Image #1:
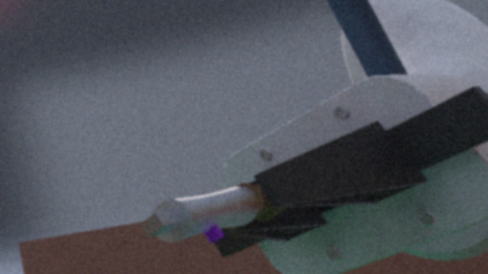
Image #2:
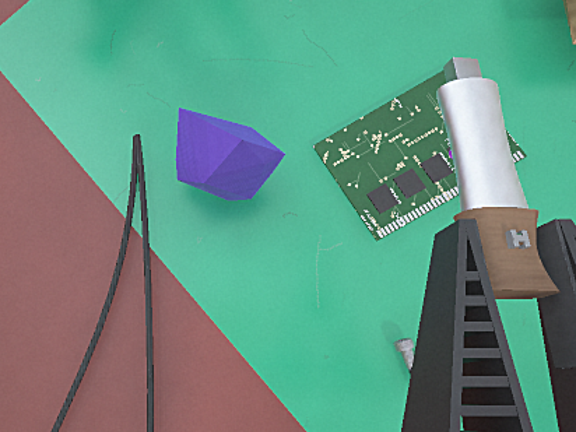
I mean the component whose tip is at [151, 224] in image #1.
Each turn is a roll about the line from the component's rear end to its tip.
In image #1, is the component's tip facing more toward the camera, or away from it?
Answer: Toward
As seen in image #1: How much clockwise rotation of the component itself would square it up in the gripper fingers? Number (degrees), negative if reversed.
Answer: 6
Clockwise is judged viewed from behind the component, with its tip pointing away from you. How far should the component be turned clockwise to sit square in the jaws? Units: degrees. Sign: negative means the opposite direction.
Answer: -6
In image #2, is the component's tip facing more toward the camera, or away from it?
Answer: Away
